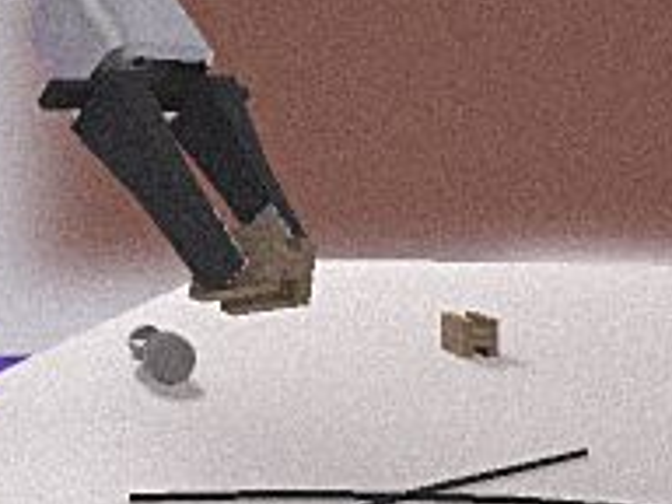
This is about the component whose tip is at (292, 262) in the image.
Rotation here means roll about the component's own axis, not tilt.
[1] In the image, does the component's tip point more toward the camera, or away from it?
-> Toward
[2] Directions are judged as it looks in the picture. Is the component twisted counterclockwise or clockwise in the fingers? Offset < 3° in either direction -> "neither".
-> Clockwise
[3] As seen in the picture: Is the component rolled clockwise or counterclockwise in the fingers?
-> Clockwise
